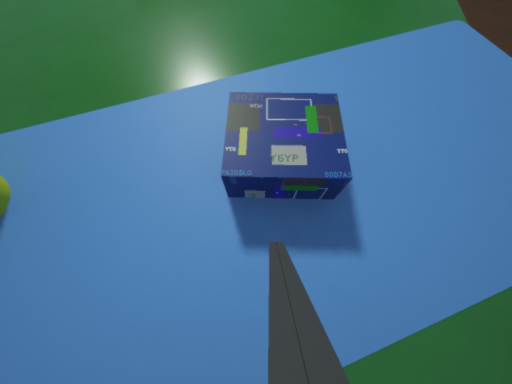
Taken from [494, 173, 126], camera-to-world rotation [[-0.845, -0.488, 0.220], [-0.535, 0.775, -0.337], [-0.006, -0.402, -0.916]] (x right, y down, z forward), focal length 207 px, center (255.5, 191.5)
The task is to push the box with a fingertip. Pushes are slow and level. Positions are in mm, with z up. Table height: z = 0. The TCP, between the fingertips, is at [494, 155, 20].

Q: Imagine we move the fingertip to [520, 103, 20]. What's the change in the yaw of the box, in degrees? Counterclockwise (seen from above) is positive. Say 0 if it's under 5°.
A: 0
